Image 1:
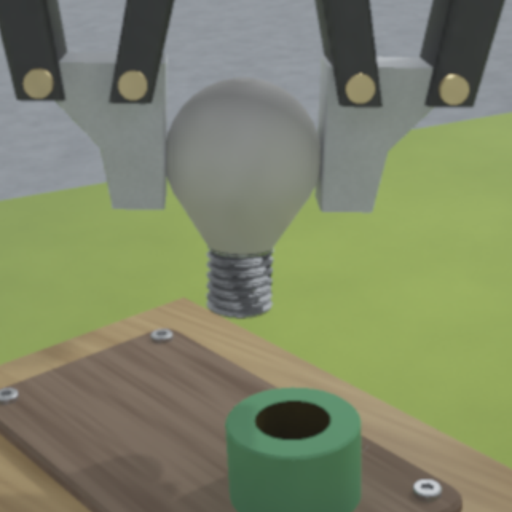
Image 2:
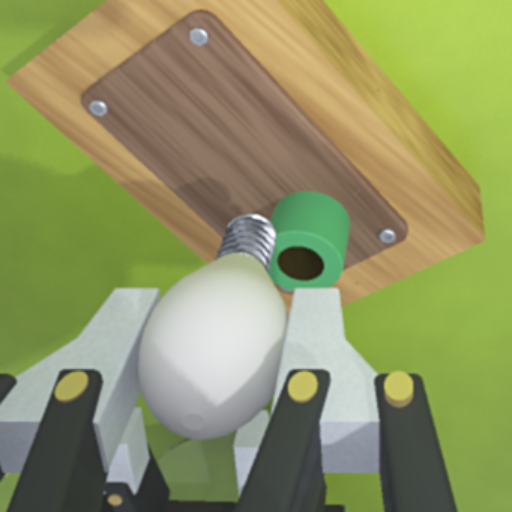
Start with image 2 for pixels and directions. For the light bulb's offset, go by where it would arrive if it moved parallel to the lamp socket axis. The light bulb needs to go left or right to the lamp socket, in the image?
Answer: Right

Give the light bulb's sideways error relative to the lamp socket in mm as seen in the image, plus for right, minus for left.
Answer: -13.6 mm

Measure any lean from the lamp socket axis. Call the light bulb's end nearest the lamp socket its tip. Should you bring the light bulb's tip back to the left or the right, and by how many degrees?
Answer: The right, 2.7°

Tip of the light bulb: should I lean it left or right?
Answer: Right.

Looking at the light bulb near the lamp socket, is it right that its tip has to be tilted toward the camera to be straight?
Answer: Yes

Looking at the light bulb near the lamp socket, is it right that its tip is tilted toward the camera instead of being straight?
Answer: No

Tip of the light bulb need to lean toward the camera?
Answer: Yes

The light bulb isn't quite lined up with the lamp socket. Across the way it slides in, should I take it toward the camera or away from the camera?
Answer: away

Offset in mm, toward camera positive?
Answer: 18.5 mm
